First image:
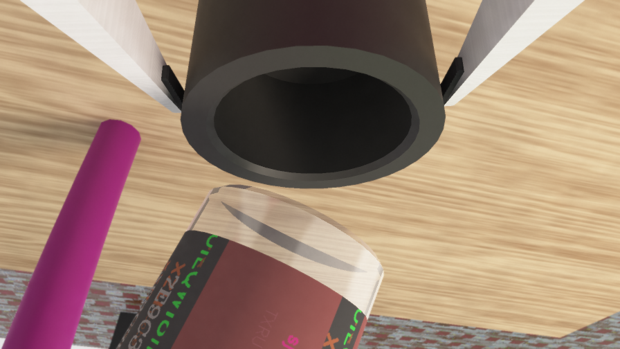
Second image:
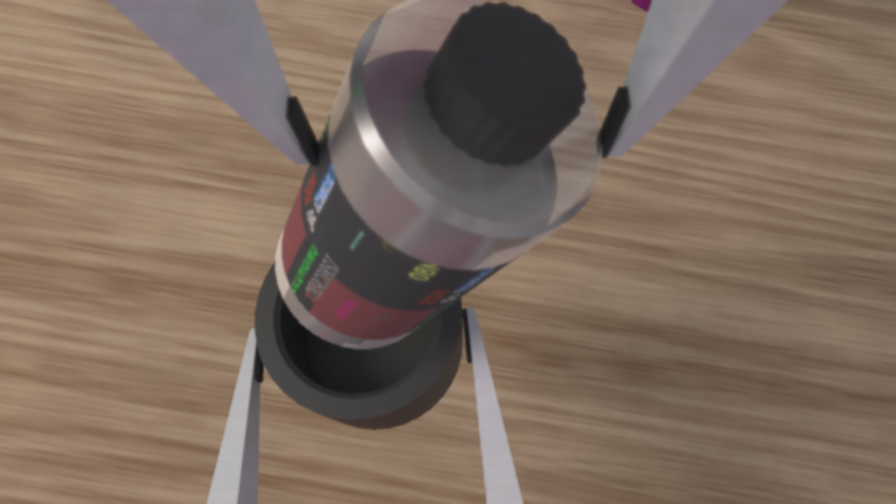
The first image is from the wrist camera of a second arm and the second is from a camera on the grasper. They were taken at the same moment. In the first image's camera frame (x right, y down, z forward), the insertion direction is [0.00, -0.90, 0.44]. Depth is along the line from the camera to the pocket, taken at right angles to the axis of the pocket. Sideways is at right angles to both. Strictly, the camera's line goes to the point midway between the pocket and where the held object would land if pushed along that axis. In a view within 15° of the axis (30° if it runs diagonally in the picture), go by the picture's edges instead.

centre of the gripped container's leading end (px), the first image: (296,232)
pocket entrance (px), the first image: (312,136)
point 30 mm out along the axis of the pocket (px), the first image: (313,233)
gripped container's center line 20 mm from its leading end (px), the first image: (264,298)
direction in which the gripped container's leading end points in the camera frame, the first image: [0.41, -0.82, 0.39]
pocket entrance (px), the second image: (357,311)
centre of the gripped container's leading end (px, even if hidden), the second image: (358,269)
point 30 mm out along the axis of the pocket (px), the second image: (342,288)
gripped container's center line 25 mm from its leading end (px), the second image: (380,241)
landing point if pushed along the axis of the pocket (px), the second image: (370,292)
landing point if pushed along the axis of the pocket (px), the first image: (296,148)
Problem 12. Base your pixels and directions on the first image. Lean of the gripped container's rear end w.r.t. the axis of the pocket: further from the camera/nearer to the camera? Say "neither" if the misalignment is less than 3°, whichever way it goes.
neither
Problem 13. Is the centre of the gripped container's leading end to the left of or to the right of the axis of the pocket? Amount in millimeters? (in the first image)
4.7 mm left
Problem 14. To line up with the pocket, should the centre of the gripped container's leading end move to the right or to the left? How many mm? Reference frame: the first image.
4.7 mm right
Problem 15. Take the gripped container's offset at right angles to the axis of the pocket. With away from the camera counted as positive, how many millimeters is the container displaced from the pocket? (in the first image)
7.0 mm
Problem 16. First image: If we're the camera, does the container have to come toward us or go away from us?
toward us
